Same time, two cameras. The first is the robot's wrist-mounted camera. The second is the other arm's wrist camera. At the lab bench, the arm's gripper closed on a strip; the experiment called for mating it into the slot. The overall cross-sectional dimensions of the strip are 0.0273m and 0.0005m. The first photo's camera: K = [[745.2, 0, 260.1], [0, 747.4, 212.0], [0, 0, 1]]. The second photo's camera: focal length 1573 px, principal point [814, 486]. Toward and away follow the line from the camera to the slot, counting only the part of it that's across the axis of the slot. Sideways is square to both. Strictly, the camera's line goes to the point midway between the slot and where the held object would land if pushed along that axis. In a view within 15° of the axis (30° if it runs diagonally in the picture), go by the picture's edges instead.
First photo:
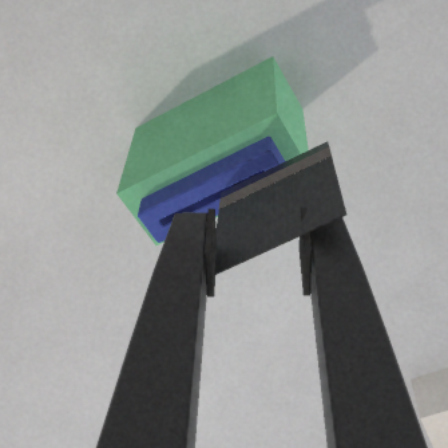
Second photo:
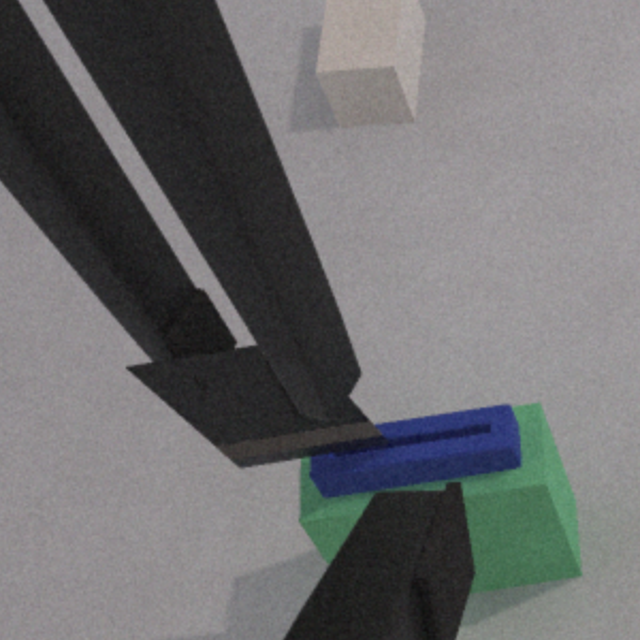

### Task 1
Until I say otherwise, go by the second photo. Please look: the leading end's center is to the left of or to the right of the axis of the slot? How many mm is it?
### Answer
Left, 15.9 mm
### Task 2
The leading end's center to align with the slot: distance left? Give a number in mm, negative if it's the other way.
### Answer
-15.9
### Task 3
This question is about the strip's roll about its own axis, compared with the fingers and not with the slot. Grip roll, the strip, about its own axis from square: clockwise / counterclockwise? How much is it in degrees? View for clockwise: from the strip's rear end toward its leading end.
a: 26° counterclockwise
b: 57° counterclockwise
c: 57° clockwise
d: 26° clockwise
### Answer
a
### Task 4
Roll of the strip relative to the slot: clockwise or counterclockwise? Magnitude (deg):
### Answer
Clockwise, 1°
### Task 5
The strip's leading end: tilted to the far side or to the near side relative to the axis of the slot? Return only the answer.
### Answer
Far side
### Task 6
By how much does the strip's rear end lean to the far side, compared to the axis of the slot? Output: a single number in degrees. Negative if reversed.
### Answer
-6
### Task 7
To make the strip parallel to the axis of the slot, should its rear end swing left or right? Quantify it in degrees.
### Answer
Right, 7°
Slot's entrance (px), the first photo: [212, 199]
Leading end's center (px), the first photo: [274, 168]
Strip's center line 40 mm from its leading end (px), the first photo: [277, 243]
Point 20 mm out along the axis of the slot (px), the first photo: [208, 248]
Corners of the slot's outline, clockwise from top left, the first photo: [158, 220], [263, 170], [267, 176], [162, 226]
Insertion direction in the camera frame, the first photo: [-0.01, -0.54, 0.84]
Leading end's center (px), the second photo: [314, 455]
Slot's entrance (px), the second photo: [410, 439]
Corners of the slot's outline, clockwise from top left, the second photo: [331, 447], [490, 423], [490, 431], [331, 456]
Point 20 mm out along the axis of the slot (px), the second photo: [378, 376]
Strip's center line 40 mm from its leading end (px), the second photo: [214, 355]
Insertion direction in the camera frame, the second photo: [0.05, 0.51, 0.86]
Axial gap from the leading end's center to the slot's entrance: 1.0 mm
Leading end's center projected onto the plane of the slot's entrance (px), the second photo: [316, 458]
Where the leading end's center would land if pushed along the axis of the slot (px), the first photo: [273, 165]
